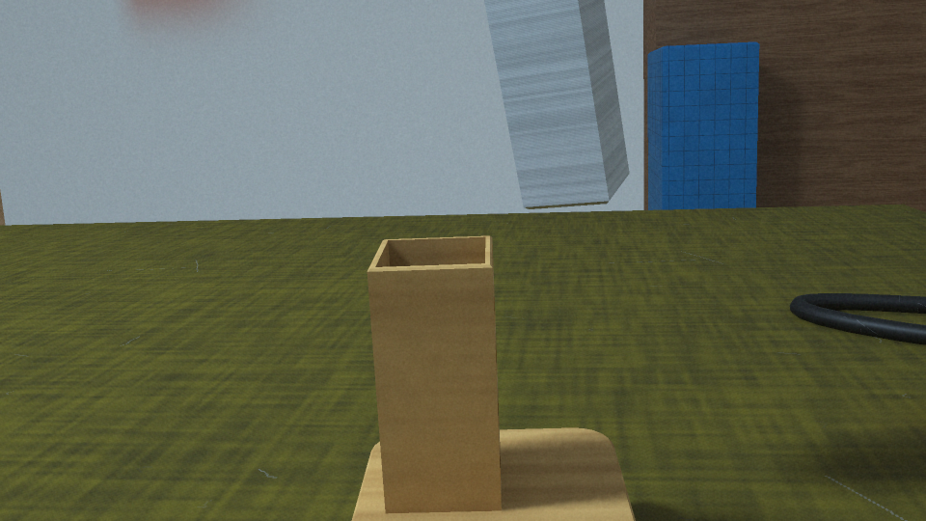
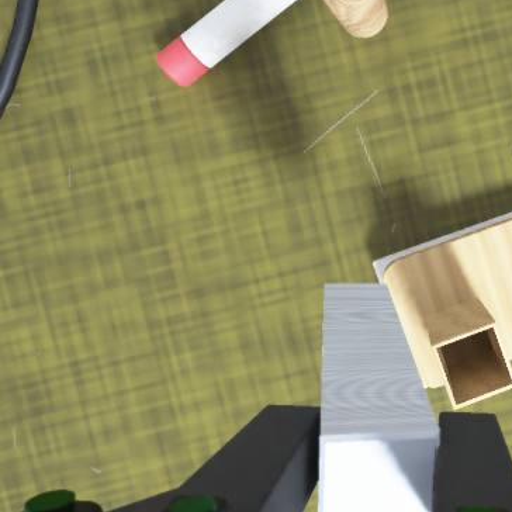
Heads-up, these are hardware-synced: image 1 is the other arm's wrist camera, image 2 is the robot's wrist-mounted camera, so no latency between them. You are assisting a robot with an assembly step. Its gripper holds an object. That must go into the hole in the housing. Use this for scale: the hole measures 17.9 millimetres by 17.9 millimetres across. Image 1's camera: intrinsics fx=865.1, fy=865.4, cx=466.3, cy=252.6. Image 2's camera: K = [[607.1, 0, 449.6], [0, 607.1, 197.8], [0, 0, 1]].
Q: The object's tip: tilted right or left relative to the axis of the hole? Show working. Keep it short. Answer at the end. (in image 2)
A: Tip at (354,312)
50 mm back along its center line: (364,386)
If it were straight, that would be at (333,358)
The difference has a component of 31.3 px right
At about 4.98 px/mm, that's 31.3 / 4.98 = 6.3 mm
Its rear end leans asin(6.3 / 50) = 7° that way, so its tip points left
Final answer: Left
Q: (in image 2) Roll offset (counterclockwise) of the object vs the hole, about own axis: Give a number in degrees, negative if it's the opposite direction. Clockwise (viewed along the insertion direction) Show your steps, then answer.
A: Across its tip, its midline runs from (326,312) to (382,312)
Matched to the hole, that would run from (328,322) to (380,302)
So it's rolled about 22° clockwise
Final answer: -22
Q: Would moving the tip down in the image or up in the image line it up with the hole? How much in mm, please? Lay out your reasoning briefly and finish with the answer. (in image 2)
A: Tip at (354,312), hole at (474,365)
Gap along the axis ≈ 3.8 mm
Pushed straight in, it lands at (355,309)
Its miss has a component of 58.0 px up in the image
Scale that way ≈ 3.42 px/mm
Offset = 58.0 / 3.42 = 17.0 mm
Final answer: Down, 17.0 mm
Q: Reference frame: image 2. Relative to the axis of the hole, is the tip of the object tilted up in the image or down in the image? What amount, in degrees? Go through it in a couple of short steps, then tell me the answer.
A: Tip at (354,312)
50 mm back along its center line: (364,386)
If it were straight, that would be at (333,358)
The difference has a component of 29.8 px down in the image
At about 4.93 px/mm, that's 29.8 / 4.93 = 6.0 mm
Its rear end leans asin(6.0 / 50) = 7° that way, so its tip points up in the image
Final answer: Up, 7°
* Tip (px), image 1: (578,193)
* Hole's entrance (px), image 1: (433,251)
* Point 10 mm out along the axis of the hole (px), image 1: (430,194)
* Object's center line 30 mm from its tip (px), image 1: (553,44)
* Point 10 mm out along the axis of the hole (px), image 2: (478,375)
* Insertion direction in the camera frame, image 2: [-0.07, 0.00, 1.00]
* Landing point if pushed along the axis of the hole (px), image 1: (578,212)
